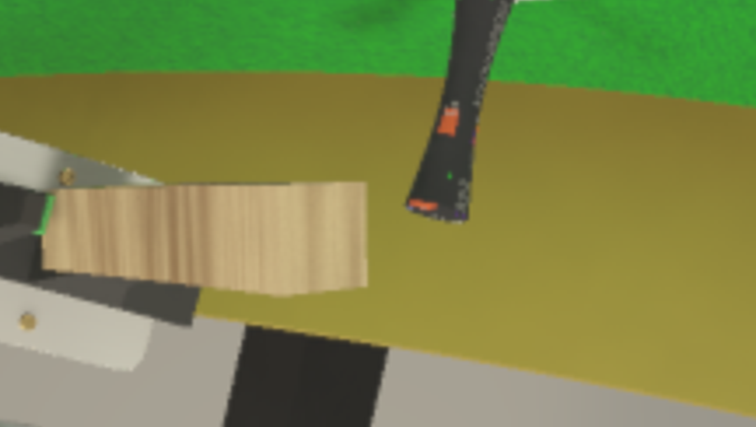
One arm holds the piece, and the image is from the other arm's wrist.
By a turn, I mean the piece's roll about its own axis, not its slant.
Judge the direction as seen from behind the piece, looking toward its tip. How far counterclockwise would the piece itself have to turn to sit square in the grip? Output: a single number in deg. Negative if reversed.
20.5
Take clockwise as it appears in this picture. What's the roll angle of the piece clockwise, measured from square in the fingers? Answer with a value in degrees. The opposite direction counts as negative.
-20.5
